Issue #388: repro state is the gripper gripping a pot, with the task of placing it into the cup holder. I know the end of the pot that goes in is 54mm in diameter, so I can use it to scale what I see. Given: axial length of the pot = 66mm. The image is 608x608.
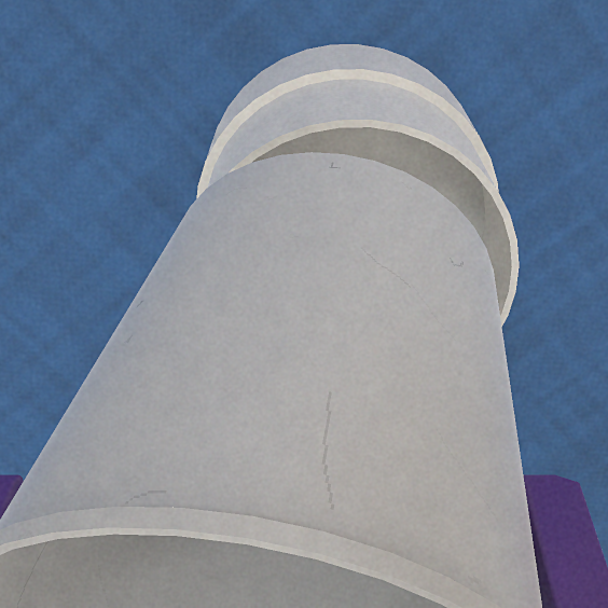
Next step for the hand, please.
Tilt the pot's back end 10° right and 13° to the near side, pivoting on its leading end. Shift the pot 0.0041 m right and 0.0067 m to the far side. Then push it straight in.
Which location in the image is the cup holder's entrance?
(353, 280)
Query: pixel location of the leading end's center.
(330, 289)
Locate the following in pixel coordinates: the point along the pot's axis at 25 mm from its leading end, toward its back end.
(306, 405)
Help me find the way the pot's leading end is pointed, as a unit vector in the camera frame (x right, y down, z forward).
[0.15, -0.67, 0.73]
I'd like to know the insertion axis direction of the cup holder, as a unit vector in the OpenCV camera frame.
[-0.01, -0.48, 0.88]
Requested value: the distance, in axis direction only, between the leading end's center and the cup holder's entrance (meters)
0.0151
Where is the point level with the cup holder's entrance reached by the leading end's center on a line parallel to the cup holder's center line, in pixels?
(328, 250)
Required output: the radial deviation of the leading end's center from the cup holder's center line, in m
0.0079
